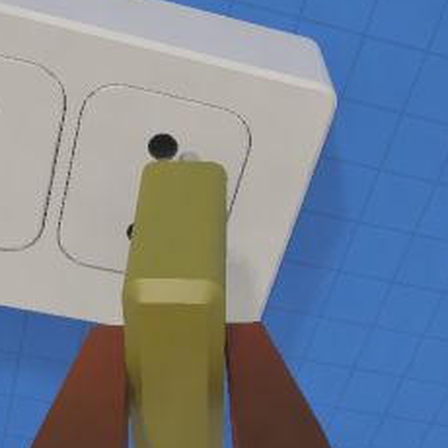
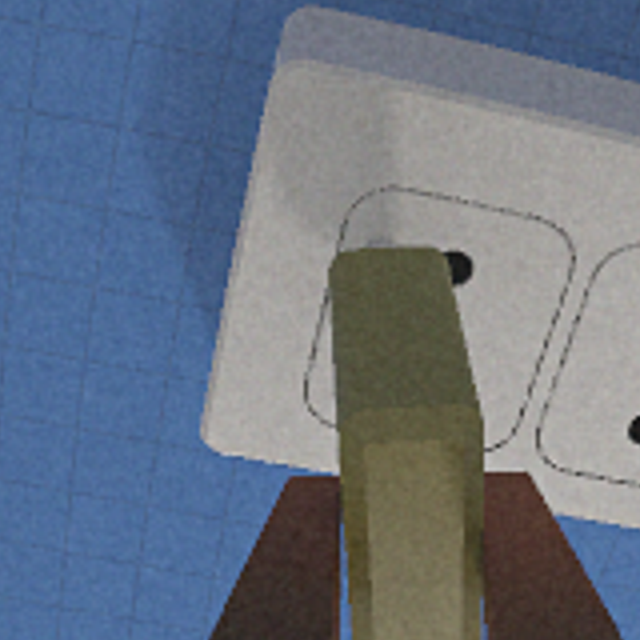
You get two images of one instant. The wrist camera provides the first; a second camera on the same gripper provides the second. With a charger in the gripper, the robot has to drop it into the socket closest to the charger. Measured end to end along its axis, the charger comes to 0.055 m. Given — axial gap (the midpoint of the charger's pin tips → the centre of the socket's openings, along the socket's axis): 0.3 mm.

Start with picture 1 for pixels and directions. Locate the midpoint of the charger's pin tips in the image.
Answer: (190, 205)
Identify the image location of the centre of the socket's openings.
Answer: (151, 191)
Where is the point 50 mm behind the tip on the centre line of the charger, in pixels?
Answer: (176, 373)
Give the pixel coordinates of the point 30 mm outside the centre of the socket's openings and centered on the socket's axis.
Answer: (150, 280)
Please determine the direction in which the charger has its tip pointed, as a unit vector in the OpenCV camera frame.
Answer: [-0.01, -0.61, 0.79]
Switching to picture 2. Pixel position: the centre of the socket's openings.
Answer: (435, 328)
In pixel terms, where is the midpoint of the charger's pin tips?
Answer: (382, 312)
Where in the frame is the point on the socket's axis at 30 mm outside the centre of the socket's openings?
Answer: (443, 456)
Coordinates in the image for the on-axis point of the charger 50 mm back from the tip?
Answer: (412, 544)
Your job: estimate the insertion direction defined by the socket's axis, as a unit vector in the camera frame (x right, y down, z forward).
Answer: [-0.08, -0.60, 0.79]
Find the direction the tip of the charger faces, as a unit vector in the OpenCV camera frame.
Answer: [-0.14, -0.60, 0.79]
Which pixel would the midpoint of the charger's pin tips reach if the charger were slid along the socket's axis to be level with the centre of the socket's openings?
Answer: (382, 311)
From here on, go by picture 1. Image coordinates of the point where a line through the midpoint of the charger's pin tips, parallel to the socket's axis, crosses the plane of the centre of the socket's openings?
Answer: (190, 204)
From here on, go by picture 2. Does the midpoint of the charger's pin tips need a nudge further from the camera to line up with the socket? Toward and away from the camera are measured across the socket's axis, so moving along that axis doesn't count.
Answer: Yes
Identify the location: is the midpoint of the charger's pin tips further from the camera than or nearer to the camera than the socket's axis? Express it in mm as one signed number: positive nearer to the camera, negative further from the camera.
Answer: 3.0
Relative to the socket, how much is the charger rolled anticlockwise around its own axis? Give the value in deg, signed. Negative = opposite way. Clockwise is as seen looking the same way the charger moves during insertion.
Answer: 15
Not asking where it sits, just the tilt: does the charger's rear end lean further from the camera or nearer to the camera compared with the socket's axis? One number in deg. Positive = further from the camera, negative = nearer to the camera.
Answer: 0
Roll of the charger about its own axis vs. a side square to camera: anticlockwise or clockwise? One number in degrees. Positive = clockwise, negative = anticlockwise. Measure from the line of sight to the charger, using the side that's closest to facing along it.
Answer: 5
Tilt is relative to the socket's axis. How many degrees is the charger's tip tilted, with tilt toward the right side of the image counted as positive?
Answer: -4°
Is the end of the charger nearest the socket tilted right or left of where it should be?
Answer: left
